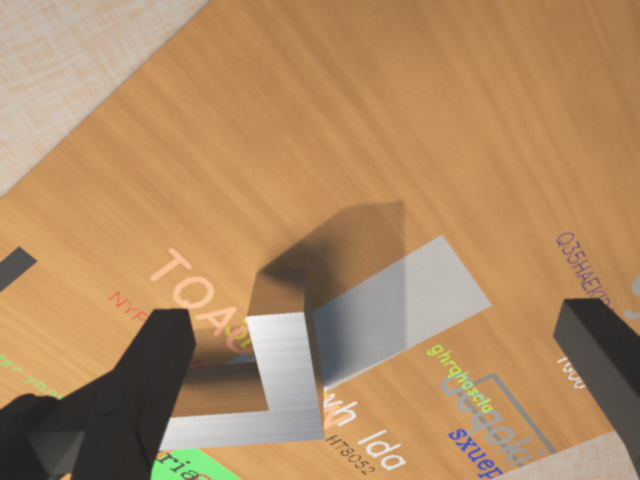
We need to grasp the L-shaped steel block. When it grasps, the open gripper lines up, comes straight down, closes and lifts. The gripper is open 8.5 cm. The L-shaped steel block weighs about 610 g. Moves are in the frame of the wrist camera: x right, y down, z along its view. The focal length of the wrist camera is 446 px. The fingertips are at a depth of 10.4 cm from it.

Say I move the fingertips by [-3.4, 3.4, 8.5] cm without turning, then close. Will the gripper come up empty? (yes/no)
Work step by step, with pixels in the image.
Open fingertips: [169, 368] and [369, 364]
Their height above the table: 1.4 cm
Way in: clear.
The fingers overlap it by 1.4 cm from their tips.
Width at the pads: 2.0 cm
Once gripped, the pads press on it about 5° from head-on.
Weight: about 610 g
Center of mass: [245, 382], 2.3 cm horizontally from the middle of where it's gripped
The pads can hold that.
Answer: no
